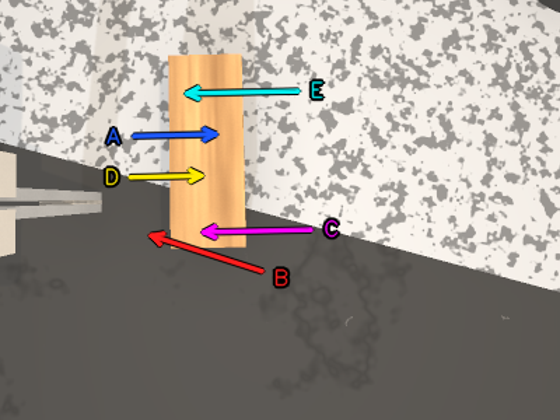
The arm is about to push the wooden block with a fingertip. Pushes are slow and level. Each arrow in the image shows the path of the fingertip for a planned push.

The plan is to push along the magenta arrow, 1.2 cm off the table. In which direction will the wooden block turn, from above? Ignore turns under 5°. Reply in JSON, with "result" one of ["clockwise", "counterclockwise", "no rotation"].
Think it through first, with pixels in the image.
The push goes from (310, 229) to (204, 232).
In the image, it goes mostly left.
The center of mass is at (209, 153).
The push's line passes below the center of mass.
Pushing left, below the center of mass, turns it clockwise.
Answer: {"result": "clockwise"}
